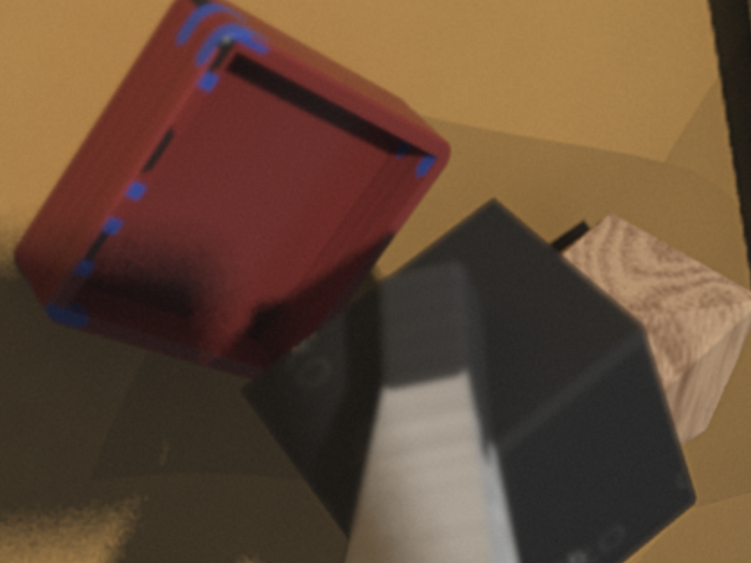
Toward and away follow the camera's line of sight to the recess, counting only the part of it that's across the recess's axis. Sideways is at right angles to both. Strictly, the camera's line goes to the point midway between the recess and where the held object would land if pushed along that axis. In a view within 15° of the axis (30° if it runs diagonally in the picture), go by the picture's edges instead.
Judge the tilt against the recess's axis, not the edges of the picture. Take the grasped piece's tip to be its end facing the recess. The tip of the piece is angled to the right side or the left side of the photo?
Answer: It is angled to the left side.
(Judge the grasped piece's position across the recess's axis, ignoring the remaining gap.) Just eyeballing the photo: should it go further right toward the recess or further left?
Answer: It should go further left.
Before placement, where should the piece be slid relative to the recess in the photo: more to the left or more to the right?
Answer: It should be slid more to the left.
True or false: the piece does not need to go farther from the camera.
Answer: True
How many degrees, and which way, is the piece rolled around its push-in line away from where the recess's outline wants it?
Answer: 27° clockwise.
